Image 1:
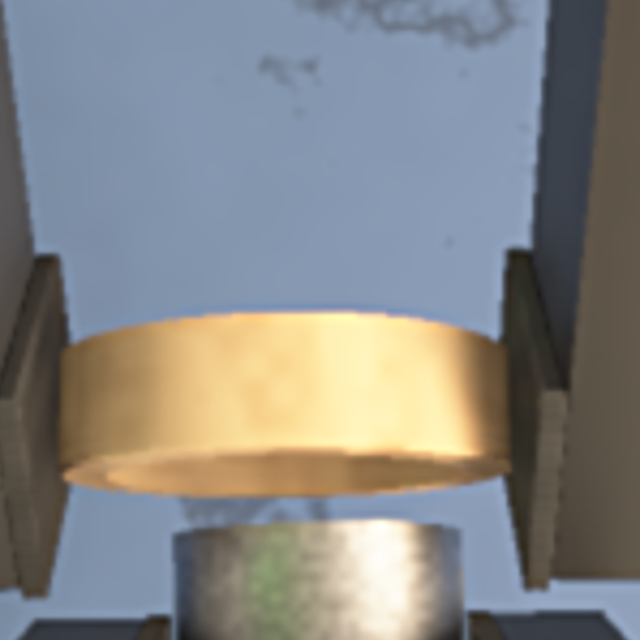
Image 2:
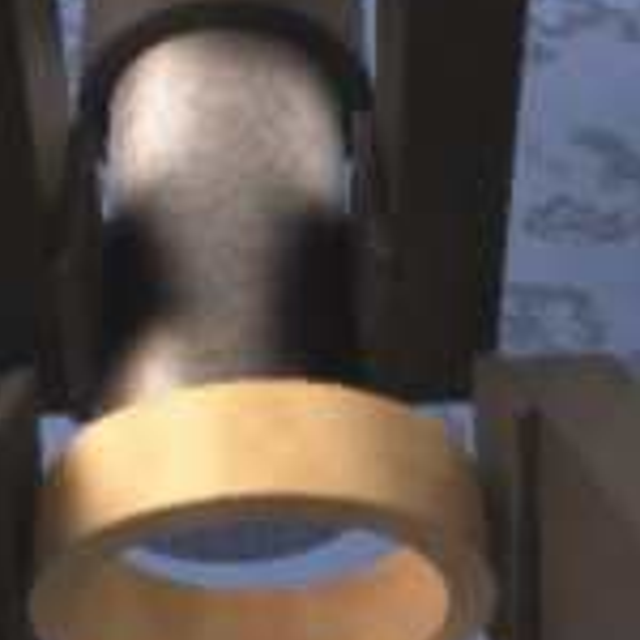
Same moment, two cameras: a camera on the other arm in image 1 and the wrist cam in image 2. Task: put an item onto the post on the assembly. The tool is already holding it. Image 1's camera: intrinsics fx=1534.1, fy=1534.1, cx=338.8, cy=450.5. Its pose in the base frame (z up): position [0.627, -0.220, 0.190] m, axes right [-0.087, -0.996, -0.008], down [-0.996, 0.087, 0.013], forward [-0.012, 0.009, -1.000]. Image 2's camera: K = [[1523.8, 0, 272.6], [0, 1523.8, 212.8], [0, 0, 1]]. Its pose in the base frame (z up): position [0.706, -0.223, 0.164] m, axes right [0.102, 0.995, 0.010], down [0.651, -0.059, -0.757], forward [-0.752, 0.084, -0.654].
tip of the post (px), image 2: (232, 496)
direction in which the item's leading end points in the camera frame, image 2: [-0.03, -0.75, 0.66]
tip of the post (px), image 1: (317, 533)
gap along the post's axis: 4.5 mm
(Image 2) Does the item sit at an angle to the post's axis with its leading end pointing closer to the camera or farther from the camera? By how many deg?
0°
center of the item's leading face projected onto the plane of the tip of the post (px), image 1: (287, 529)
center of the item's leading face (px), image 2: (260, 506)
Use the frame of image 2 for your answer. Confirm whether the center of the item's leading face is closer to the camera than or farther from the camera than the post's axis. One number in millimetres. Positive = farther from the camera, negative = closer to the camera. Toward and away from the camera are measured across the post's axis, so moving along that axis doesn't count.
-5.8
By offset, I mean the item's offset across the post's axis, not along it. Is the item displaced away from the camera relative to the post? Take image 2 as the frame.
No
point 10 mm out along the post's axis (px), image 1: (315, 422)
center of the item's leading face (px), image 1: (286, 476)
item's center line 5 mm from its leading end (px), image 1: (285, 418)
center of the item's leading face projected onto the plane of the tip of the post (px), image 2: (259, 461)
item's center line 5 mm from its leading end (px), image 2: (262, 558)
